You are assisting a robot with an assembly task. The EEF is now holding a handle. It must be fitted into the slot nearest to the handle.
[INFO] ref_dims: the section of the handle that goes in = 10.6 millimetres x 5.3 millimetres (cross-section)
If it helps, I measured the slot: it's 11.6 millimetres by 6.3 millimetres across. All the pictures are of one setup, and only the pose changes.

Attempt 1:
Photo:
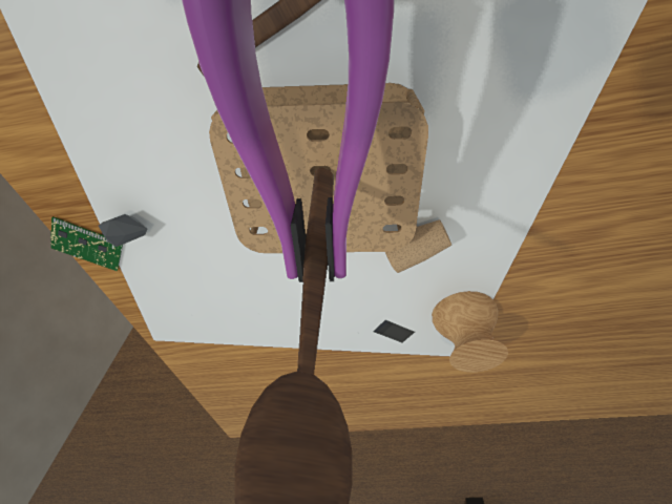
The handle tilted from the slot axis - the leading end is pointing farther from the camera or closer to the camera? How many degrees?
1° closer

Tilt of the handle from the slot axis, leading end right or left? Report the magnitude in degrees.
0°

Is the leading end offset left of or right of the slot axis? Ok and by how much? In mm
2.2 mm right
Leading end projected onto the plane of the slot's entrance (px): (324, 171)
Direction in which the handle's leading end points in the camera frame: [0.02, -0.65, 0.76]

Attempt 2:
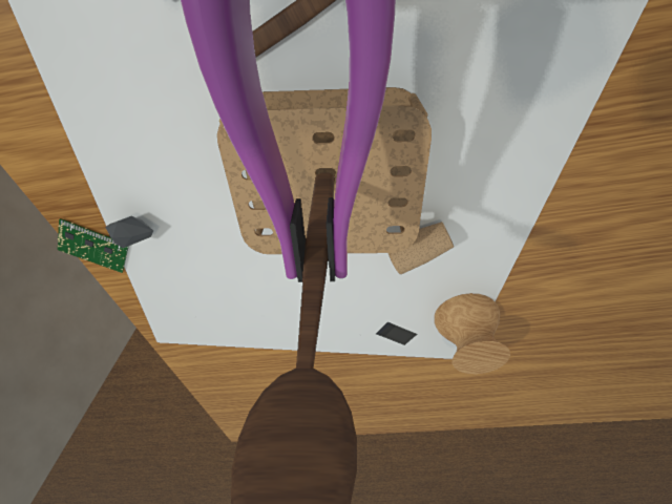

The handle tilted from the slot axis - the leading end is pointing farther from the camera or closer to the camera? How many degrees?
0°

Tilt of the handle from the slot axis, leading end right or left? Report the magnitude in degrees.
0°

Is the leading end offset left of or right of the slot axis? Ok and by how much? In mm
0.0 mm
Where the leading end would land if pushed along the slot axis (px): (325, 173)
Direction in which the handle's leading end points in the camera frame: [0.02, -0.62, 0.78]

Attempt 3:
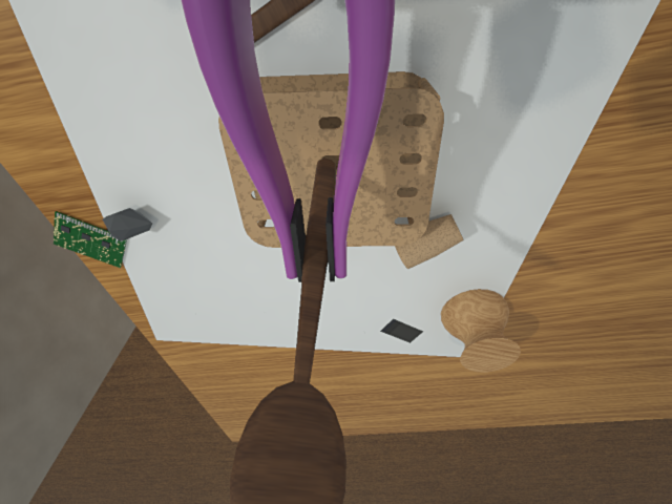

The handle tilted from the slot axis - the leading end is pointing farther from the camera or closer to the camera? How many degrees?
7° closer

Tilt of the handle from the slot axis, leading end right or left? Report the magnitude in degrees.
1° right

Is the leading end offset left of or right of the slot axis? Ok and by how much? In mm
2.4 mm left
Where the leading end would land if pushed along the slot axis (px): (327, 161)
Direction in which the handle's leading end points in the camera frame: [0.05, -0.72, 0.69]

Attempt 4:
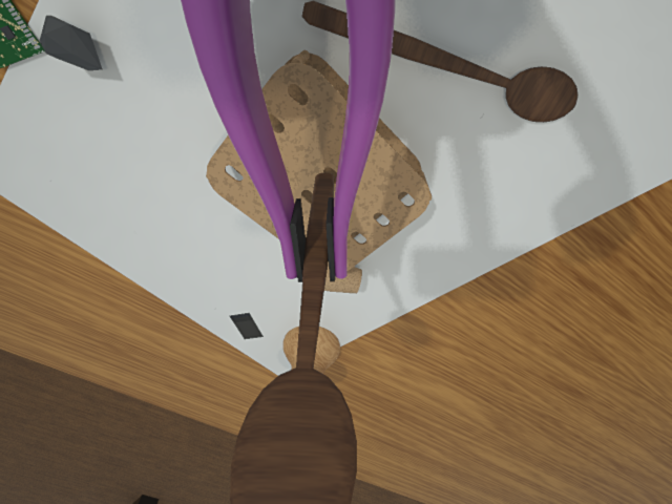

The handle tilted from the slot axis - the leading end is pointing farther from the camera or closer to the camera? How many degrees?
1° closer

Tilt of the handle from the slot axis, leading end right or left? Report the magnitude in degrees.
2° left

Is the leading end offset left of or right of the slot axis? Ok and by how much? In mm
3.7 mm left
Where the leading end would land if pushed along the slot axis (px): (326, 170)
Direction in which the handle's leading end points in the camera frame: [0.02, -0.62, 0.78]

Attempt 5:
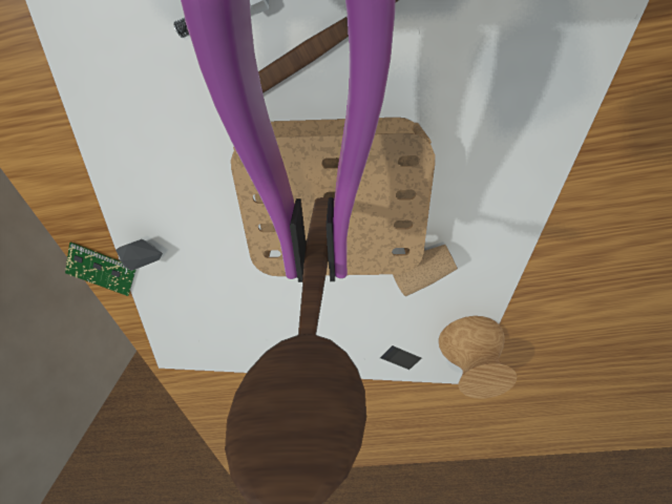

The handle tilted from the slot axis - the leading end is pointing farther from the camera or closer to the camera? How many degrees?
8° farther

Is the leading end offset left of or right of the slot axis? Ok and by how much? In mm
5.3 mm left
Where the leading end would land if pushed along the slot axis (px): (324, 199)
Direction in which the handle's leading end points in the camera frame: [0.01, -0.44, 0.90]

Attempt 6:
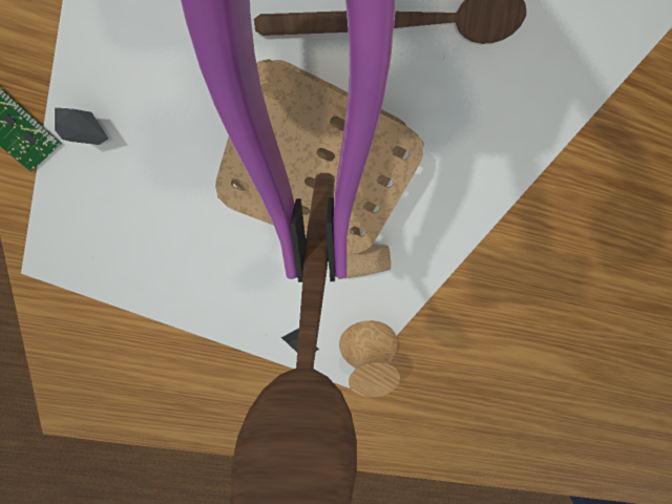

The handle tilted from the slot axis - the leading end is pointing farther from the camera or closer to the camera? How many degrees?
8° closer

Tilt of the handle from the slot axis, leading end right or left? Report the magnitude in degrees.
4° right

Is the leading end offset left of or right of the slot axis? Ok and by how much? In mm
0.9 mm left
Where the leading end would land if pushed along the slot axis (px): (324, 161)
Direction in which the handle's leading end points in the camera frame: [0.02, -0.62, 0.78]
